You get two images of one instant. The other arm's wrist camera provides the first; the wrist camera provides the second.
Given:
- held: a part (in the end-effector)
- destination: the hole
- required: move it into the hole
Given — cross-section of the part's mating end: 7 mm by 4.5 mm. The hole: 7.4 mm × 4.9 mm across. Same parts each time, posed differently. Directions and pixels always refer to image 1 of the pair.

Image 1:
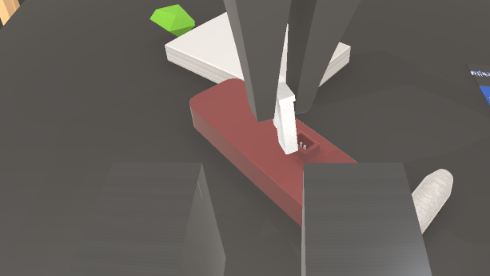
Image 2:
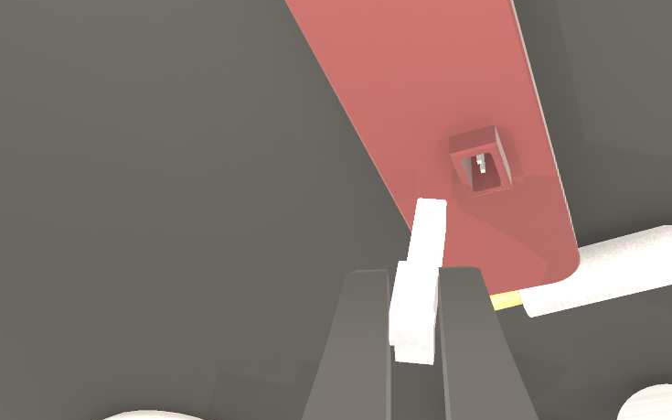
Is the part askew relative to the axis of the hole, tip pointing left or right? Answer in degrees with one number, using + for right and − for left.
5.3
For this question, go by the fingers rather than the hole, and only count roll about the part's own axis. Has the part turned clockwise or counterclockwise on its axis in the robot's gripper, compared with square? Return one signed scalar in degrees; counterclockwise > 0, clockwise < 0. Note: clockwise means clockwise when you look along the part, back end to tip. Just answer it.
-0.3
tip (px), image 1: (288, 146)
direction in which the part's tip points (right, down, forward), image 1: [0.08, 0.68, 0.73]

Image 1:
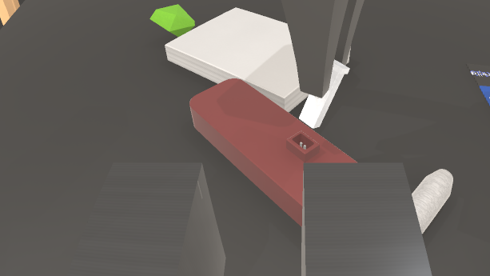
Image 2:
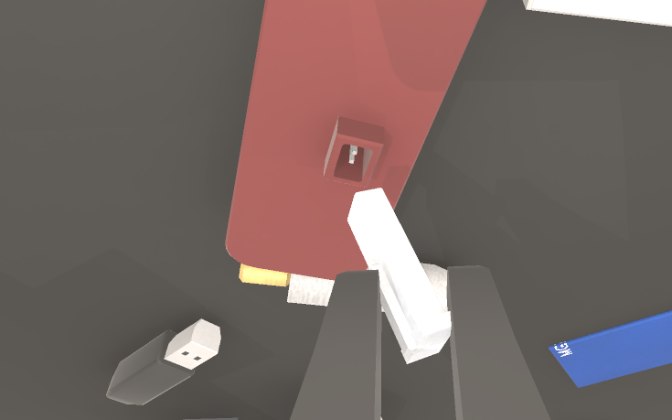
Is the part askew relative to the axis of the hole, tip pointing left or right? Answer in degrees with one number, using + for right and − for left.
-19.5
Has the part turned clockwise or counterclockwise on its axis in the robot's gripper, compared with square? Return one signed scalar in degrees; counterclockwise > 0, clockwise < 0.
-17.3
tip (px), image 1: (308, 122)
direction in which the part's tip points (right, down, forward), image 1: [-0.36, 0.79, 0.49]
